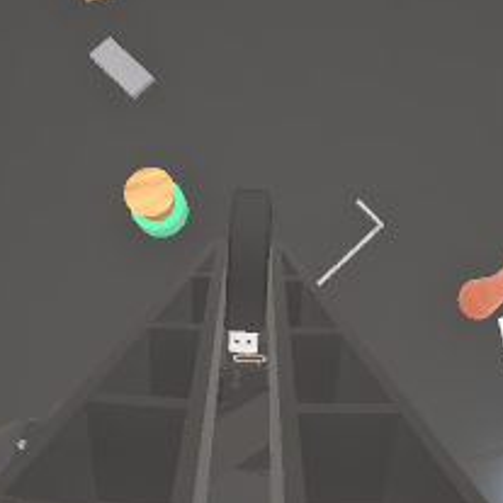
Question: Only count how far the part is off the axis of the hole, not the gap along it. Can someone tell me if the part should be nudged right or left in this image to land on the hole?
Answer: It should be nudged right.
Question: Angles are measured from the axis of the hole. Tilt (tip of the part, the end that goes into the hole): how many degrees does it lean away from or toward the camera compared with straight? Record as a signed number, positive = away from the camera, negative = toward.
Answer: -14.6°
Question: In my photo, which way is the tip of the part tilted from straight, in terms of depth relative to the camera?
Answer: Toward the camera
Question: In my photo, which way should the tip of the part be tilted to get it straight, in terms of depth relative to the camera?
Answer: Away from the camera
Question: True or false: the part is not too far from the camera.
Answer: True
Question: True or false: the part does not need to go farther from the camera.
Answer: False
